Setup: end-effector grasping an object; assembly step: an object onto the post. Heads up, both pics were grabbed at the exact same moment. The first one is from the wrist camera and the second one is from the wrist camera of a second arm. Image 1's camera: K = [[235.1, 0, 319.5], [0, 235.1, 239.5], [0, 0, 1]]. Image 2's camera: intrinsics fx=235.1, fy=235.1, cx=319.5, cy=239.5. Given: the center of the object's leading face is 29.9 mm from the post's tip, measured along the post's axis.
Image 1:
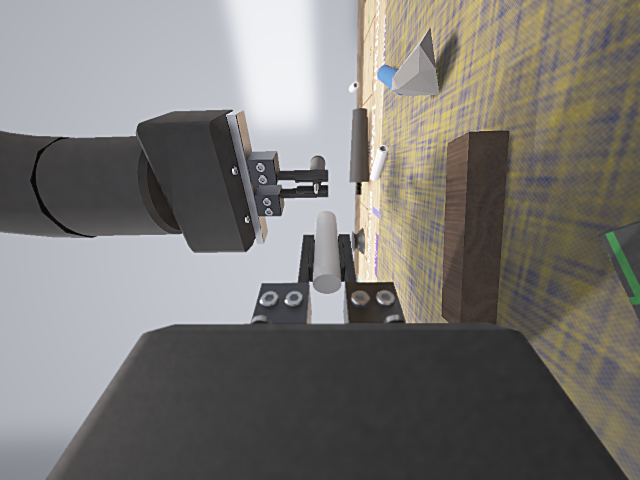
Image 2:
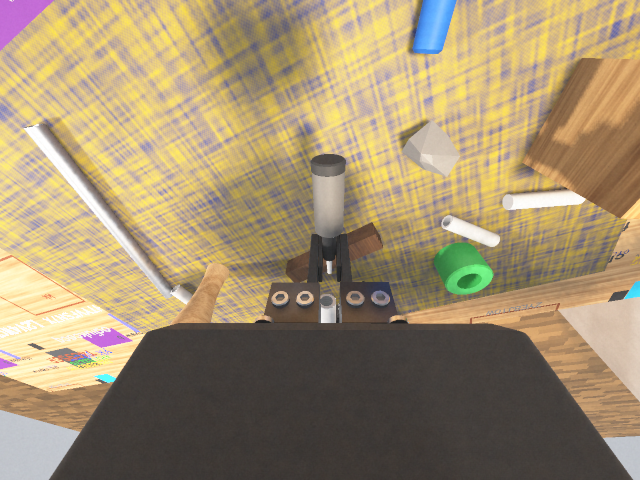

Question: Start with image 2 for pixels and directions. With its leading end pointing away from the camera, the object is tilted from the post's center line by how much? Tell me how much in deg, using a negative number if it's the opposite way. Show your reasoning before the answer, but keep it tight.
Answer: Leading end at [326, 300]
20 mm back along its center line: [327, 320]
If it were straight, that would be at [327, 320]
The difference has a component of 0.0 px farther from the camera
At about 1.36 px/mm, that's 0.0 / 1.36 = 0.0 mm
Its back end leans asin(0.0 / 20) = 0° that way
So: 0
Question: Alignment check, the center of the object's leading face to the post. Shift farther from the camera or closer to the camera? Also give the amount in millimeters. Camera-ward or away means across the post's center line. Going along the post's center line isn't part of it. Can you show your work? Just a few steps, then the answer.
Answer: Image 2: leading end at [326, 300], post at [329, 272]
Image 1: leading end at [326, 219], post at [316, 192]
Let g be the gap along the axis, d the offset away from image 2's camera, and s the offset to the right in image 2
s ≈ -1.9 mm
In image 2 it looks 16.7 mm out along the axis: 0.71 g - 0.71 d - 0.01 s = 16.7
In image 1 it looks 6.4 mm across the axis (right is positive): 1.0 d - 0.08 s = 6.4
Solving: g = 29.7 mm, d = 6.2 mm
So: 6.2 mm closer
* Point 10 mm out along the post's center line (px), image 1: [315, 199]
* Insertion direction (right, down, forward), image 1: [0.01, -0.61, 0.79]
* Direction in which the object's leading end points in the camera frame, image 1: [0.01, -0.61, 0.79]
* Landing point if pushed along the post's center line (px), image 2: [325, 263]
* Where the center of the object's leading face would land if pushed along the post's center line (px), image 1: [325, 194]
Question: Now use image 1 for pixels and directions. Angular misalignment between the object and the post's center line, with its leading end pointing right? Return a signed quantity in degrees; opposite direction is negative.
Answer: 0
